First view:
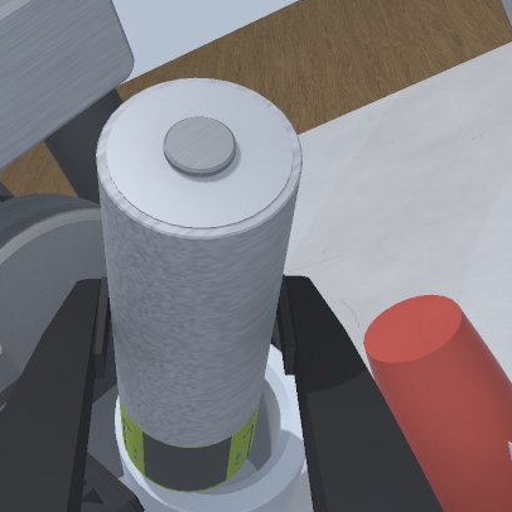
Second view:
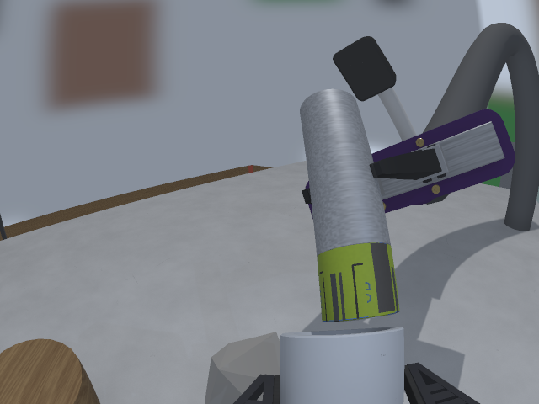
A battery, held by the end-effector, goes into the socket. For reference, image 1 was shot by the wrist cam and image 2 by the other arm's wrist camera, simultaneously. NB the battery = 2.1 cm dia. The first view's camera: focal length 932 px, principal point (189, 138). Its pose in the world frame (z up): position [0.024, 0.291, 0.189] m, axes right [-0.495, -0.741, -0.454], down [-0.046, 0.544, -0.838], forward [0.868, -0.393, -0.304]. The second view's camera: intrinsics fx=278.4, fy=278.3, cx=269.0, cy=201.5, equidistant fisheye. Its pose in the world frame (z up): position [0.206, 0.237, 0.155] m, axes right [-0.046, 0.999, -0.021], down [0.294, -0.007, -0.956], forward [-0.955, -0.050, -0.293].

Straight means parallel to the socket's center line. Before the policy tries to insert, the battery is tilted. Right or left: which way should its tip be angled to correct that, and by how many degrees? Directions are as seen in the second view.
Left, 3 degrees
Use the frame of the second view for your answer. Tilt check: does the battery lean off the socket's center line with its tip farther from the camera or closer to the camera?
Farther
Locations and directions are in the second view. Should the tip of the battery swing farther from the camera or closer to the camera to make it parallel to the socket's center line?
Closer
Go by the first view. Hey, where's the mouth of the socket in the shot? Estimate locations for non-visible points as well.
(213, 414)
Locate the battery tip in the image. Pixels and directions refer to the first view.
(188, 426)
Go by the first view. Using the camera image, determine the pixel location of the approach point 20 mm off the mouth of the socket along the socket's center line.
(214, 365)
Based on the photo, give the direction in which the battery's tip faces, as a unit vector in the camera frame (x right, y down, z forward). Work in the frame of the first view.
[-0.02, 0.64, 0.77]
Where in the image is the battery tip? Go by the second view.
(361, 318)
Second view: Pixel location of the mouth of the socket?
(342, 331)
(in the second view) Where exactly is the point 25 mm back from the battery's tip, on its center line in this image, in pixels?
(350, 229)
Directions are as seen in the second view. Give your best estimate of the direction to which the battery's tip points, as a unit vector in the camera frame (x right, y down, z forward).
[0.04, 0.92, -0.40]
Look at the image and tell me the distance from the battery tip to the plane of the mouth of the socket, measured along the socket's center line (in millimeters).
3.4
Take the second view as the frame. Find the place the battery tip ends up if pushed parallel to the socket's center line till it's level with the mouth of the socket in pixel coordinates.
(361, 330)
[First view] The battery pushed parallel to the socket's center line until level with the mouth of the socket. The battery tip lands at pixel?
(188, 433)
